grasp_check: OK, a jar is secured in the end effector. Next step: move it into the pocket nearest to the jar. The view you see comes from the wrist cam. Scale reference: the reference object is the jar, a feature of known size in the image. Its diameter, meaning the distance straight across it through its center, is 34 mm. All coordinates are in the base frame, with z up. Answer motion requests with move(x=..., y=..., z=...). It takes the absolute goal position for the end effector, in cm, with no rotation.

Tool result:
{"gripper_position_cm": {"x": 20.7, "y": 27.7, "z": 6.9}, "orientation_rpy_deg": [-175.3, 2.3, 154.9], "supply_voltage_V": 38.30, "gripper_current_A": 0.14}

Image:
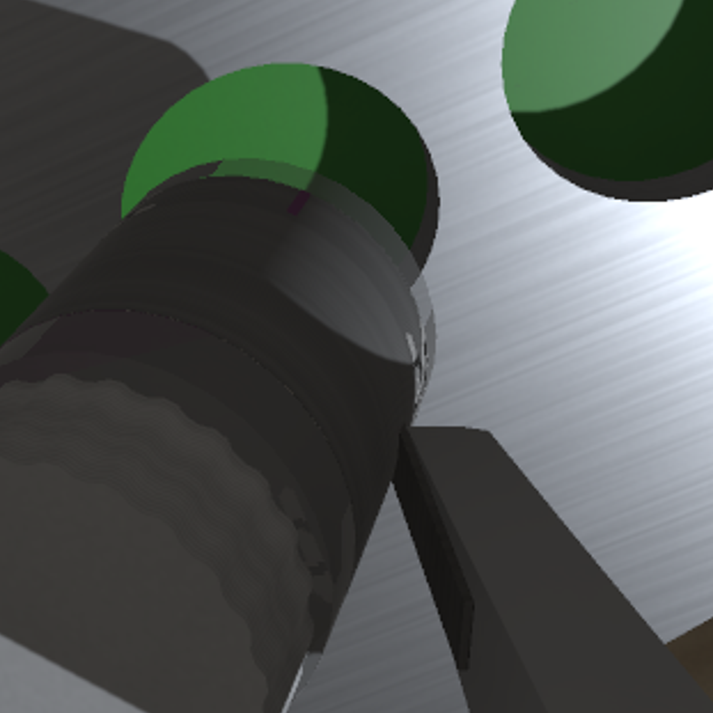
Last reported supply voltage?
38.30 V
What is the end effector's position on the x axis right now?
20.7 cm
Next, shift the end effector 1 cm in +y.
move(x=20.7, y=28.7, z=6.9)
